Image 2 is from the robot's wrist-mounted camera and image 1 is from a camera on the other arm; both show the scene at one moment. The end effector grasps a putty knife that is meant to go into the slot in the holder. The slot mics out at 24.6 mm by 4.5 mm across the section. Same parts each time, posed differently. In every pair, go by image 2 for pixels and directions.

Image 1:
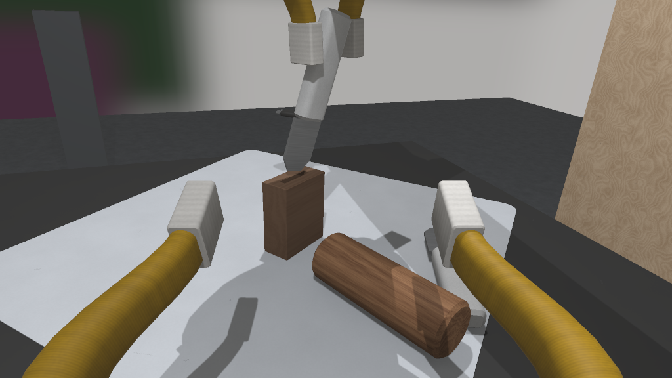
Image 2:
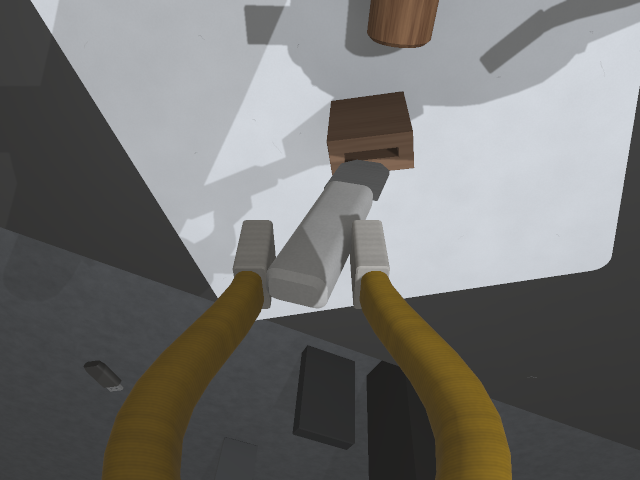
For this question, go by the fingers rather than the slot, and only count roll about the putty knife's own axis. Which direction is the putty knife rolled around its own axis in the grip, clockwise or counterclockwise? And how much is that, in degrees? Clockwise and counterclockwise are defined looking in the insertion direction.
Clockwise, 1 degree

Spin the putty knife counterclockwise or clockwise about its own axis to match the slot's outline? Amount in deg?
Counterclockwise, 9 degrees
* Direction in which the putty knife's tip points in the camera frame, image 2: [0.31, -0.51, 0.80]

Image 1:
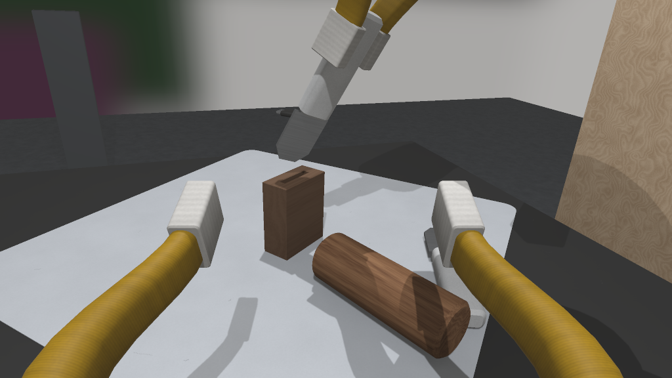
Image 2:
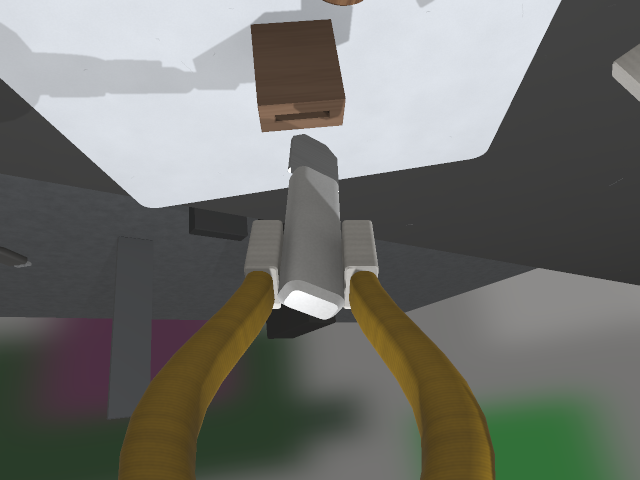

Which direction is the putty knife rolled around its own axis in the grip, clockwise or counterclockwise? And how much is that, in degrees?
Clockwise, 30 degrees

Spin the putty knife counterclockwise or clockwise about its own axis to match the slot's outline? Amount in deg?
Counterclockwise, 30 degrees
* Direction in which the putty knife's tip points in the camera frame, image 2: [0.00, -0.65, 0.76]

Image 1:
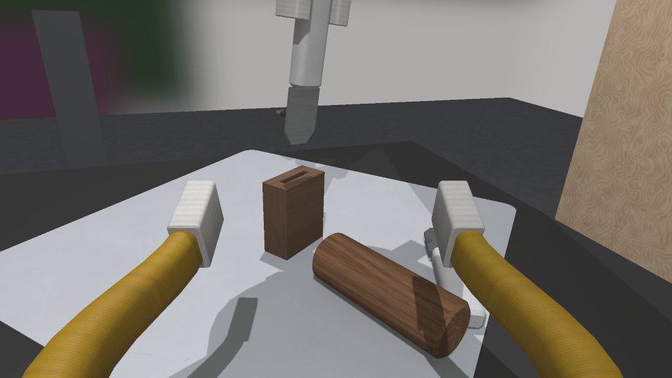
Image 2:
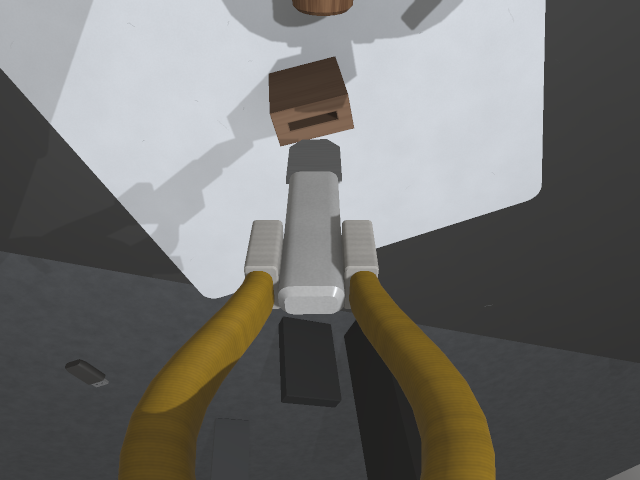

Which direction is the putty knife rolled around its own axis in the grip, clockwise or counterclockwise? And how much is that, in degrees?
Counterclockwise, 1 degree

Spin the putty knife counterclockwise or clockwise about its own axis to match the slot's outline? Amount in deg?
Counterclockwise, 12 degrees
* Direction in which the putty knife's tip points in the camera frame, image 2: [0.00, -0.65, 0.76]

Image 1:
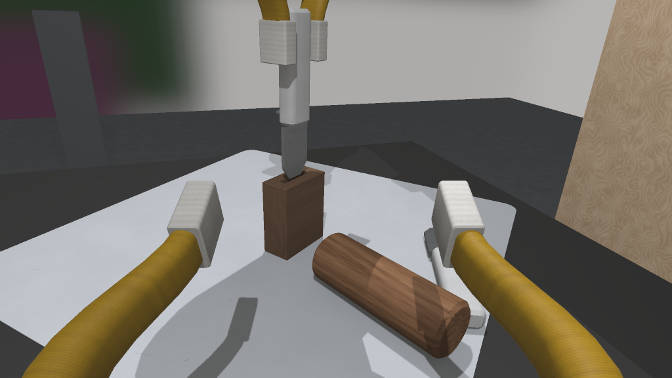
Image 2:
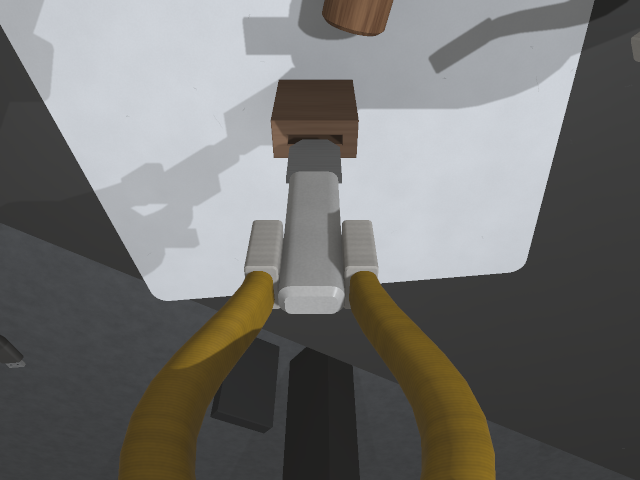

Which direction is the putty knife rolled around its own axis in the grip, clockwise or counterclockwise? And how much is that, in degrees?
0 degrees

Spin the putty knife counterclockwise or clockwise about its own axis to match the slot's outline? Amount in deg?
0 degrees
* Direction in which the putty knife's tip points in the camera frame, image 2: [0.00, -0.65, 0.76]

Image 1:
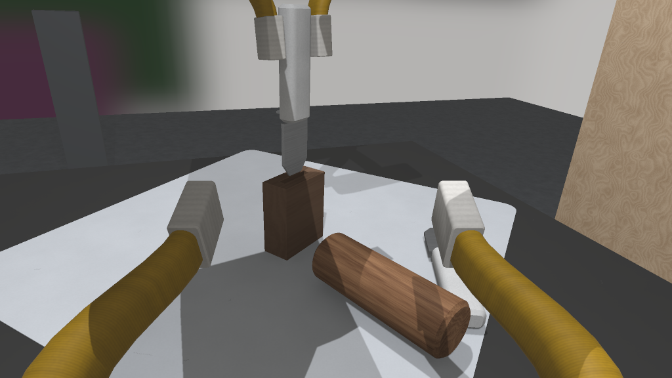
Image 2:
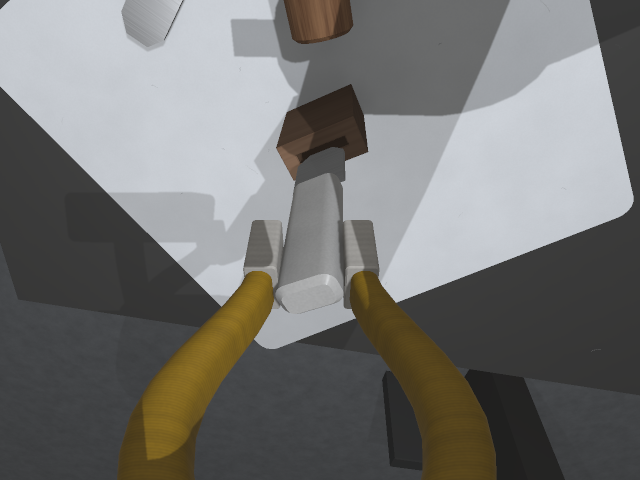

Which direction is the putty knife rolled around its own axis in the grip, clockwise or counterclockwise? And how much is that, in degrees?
Counterclockwise, 24 degrees

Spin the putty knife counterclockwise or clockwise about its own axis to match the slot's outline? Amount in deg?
0 degrees
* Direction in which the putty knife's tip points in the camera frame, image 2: [0.04, -0.58, 0.81]
